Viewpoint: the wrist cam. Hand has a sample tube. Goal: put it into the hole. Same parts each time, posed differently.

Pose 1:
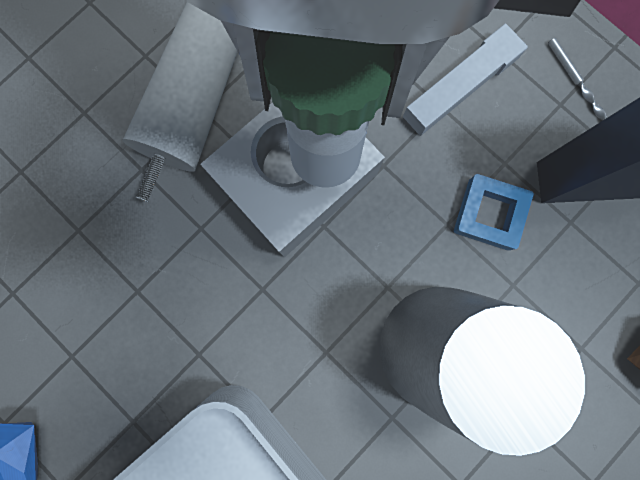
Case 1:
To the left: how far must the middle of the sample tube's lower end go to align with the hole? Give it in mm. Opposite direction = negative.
15.2

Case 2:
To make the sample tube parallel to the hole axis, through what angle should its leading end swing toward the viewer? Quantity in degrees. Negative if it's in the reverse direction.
-5.8

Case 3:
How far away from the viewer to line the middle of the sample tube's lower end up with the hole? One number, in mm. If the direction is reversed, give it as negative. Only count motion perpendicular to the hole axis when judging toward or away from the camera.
11.4
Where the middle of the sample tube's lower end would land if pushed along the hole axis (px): (325,172)
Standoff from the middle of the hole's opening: 24.1 mm

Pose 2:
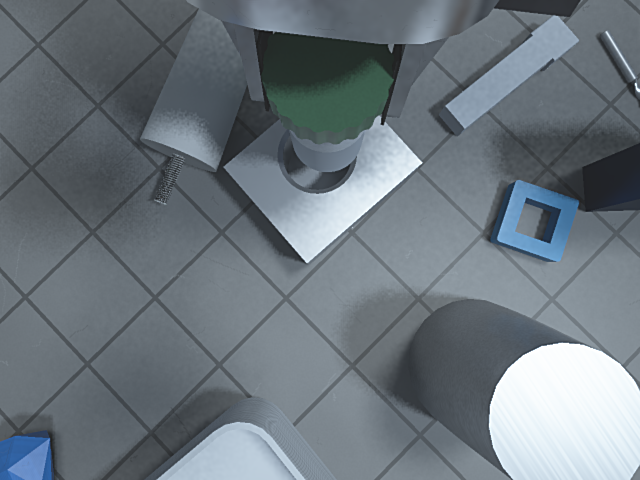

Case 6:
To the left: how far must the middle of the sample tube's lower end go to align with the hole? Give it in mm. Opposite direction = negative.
4.2

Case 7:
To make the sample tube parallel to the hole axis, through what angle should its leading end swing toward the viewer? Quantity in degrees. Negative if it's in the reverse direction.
0.5

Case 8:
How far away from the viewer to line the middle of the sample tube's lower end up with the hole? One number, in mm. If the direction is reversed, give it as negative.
-3.5
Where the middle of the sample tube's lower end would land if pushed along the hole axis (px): (327,145)

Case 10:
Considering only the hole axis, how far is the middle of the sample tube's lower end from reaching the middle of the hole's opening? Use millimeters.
Unclear when looking along the axis: roughly 0 to 19 mm. A side view would help.

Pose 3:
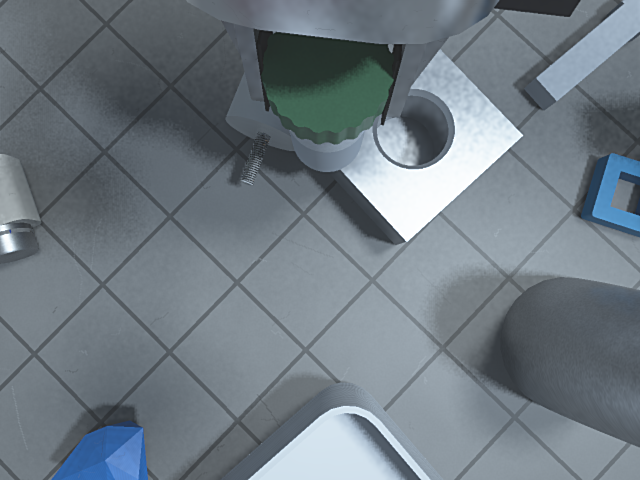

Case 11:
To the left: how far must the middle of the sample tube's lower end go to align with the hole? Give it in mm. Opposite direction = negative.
-30.7

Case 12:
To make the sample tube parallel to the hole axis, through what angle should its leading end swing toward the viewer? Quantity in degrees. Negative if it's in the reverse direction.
0.0

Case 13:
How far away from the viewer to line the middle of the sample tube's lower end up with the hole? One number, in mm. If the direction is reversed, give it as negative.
15.0
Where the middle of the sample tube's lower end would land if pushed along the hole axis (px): (327,140)
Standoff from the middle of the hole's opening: 3.4 mm
